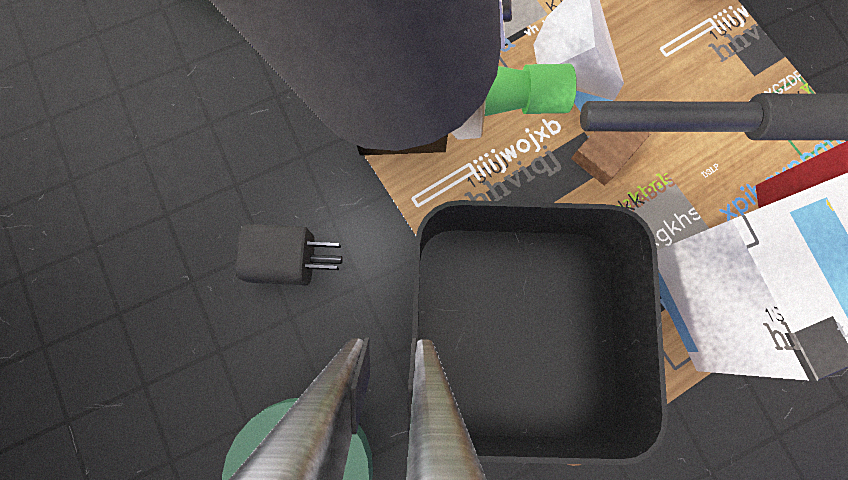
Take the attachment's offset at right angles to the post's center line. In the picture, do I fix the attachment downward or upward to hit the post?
Fix it downward in the picture.

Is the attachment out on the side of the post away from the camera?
Yes

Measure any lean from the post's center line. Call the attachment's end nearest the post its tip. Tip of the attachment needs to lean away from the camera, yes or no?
No

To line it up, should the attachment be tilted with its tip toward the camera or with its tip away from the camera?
Tilt it 2° with its tip toward the camera.

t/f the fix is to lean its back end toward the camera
false
